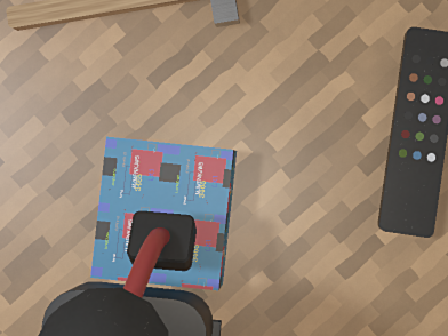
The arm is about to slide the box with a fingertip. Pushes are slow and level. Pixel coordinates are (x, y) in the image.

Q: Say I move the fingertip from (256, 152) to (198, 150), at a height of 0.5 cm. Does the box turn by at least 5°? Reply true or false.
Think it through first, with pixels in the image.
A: In the image, it goes mostly left.
The center of mass is at (166, 212).
The push's line passes above the center of mass.
Pushing left, above the center of mass, turns it counterclockwise.
Answer: true
